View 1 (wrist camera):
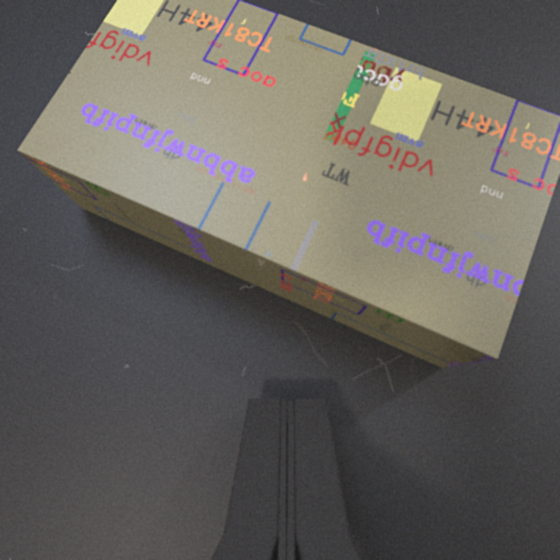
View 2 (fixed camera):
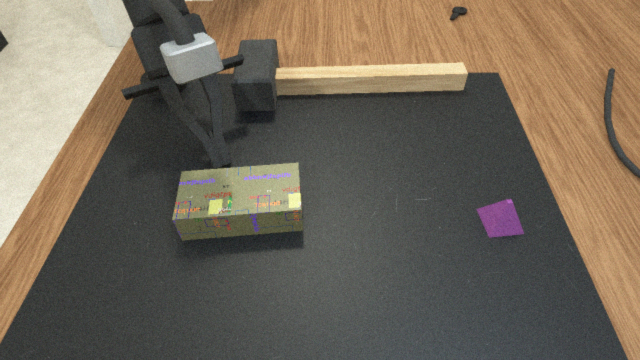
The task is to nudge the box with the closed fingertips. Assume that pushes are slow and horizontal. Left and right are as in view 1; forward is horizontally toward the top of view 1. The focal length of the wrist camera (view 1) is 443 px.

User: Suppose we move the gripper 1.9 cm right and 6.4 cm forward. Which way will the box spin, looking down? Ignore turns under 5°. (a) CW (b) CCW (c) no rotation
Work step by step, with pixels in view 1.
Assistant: The push goes from (287, 417) to (361, 159).
In view 1, it goes mostly up.
The center of mass is at (295, 170). Projected to the push's height, it's at (294, 187).
The push's line passes right of the center of mass.
Pushing up, right of the center of mass, turns it counterclockwise.
Answer: b
